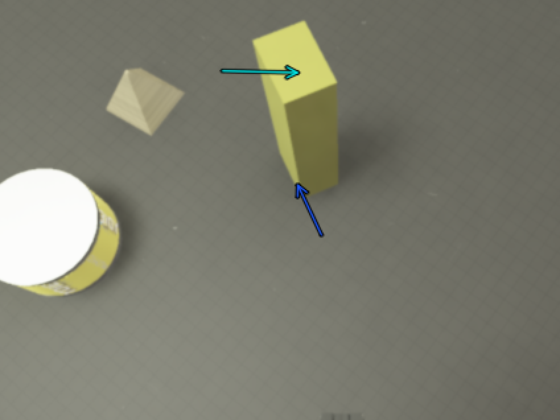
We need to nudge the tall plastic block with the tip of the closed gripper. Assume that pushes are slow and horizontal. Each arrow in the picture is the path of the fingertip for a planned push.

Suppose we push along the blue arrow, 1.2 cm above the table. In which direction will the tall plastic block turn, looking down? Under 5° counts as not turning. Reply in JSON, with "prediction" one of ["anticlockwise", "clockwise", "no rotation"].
{"prediction": "clockwise"}
